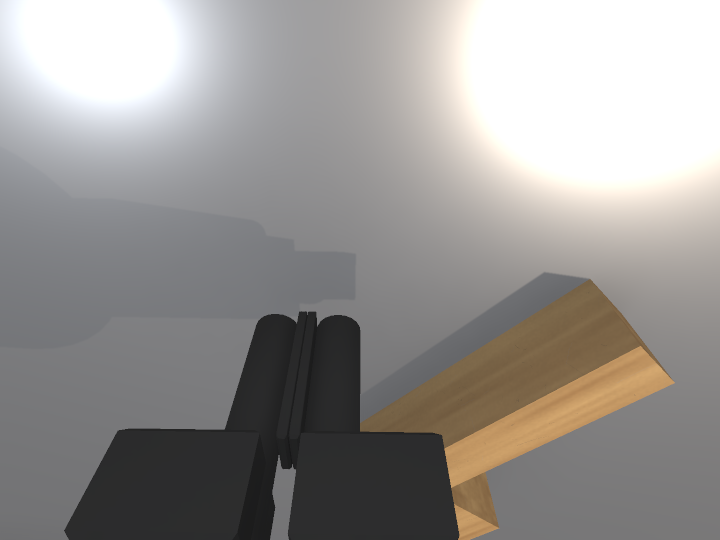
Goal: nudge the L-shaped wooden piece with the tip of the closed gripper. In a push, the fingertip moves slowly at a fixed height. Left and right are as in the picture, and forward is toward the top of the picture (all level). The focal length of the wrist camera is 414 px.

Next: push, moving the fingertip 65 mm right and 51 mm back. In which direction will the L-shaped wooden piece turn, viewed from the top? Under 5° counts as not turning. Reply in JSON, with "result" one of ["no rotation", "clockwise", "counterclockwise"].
{"result": "clockwise"}
